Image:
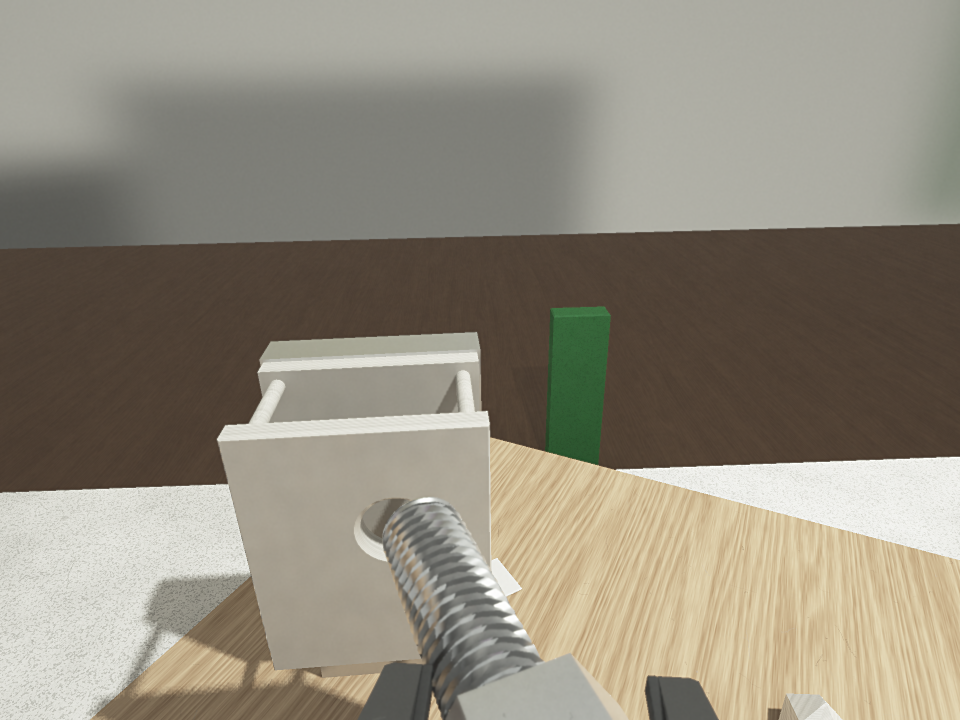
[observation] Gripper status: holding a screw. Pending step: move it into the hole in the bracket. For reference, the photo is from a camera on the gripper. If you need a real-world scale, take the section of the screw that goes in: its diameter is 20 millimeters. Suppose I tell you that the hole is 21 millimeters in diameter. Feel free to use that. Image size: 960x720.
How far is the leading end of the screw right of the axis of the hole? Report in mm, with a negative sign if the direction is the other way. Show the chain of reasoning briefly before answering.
Tip at [421, 530], hole at [395, 530]
Gap along the axis ≈ 23.5 mm
Pushed straight in, it lands at [422, 472]
Its miss has a component of 23.4 px right
Scale that way ≈ 3.53 px/mm
Offset = 23.4 / 3.53 = 6.6 mm
So: 6.6

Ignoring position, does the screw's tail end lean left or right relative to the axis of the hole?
right

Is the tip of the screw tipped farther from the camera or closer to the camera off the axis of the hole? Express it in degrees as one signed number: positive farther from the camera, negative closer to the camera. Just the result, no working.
6

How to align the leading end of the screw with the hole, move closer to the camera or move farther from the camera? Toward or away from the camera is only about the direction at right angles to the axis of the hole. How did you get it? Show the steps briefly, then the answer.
Tip at [421, 530], hole at [395, 530]
Gap along the axis ≈ 23.5 mm
Pushed straight in, it lands at [422, 472]
Its miss has a component of 59.2 px closer to the camera
Scale that way ≈ 2.81 px/mm
Offset = 59.2 / 2.81 = 21.1 mm
So: farther
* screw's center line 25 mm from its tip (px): [453, 602]
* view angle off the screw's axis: 39°
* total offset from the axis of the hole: 22.1 mm
